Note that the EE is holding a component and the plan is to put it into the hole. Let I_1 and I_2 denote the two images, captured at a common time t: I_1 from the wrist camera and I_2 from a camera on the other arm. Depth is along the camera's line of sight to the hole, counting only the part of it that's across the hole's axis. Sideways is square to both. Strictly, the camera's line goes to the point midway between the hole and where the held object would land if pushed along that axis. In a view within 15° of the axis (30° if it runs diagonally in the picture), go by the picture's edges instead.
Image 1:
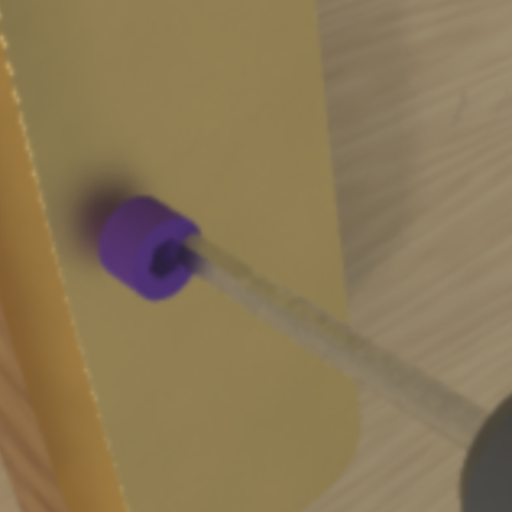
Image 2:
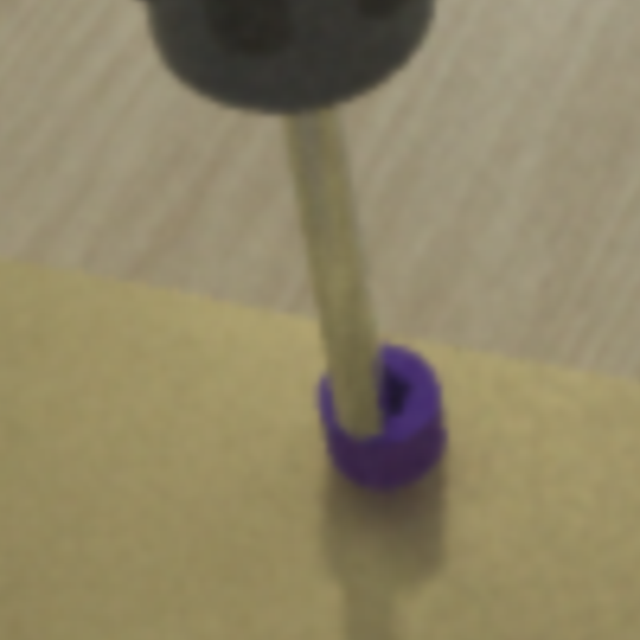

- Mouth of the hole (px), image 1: (168, 259)
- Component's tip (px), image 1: (188, 249)
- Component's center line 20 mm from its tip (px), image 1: (313, 329)
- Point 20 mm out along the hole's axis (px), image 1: (292, 340)
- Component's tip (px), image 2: (364, 419)
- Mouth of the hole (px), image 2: (378, 393)
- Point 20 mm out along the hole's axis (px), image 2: (351, 238)
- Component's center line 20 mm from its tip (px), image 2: (337, 264)
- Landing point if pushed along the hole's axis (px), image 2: (365, 420)
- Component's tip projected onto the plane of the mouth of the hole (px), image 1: (187, 249)
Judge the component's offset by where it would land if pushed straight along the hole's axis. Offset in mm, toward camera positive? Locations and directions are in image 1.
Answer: -1.8 mm
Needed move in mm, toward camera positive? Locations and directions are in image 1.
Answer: 1.8 mm
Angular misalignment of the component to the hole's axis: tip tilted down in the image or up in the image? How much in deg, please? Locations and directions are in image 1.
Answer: 0°
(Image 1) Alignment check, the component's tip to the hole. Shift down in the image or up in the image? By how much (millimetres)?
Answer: 2.1 mm down
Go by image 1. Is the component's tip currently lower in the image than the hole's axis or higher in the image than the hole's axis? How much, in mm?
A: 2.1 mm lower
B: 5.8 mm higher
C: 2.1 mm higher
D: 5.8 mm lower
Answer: C
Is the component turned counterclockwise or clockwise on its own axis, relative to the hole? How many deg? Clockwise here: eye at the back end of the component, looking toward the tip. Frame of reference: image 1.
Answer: Hard to tell from this view: probably between 9° clockwise and 19° counterclockwise. A closer look or another angle would help.
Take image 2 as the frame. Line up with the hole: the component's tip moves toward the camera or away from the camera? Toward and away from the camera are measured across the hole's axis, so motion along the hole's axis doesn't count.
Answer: Away
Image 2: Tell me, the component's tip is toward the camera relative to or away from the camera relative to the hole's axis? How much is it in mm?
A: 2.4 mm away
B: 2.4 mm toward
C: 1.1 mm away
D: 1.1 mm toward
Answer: B
